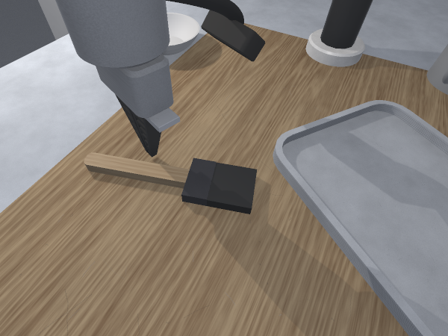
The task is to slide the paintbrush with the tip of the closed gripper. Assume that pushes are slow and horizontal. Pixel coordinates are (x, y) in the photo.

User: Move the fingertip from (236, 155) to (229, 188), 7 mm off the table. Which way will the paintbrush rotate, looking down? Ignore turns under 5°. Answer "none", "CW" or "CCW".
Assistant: CW
